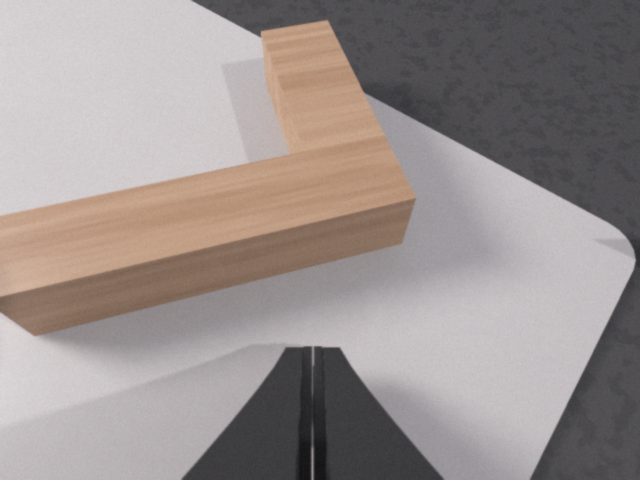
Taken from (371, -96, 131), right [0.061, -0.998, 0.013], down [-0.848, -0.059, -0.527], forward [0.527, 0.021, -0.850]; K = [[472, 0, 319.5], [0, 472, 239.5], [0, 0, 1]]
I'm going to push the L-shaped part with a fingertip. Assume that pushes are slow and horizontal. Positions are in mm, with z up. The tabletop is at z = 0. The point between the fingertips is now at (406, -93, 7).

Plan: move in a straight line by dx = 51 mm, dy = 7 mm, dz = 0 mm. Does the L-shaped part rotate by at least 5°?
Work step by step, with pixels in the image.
The push goes from (312, 372) to (300, 211).
In the image, it goes mostly up.
The center of mass is at (255, 183). Projected to the push's height, it's at (256, 193).
The push's line passes right of the center of mass.
Pushing up, right of the center of mass, turns it counterclockwise.
Answer: Yes

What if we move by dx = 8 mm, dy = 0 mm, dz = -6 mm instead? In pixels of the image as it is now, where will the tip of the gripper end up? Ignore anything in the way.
(314, 350)

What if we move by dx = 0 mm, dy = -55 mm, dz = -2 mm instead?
(519, 387)

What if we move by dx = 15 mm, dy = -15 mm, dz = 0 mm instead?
(370, 322)
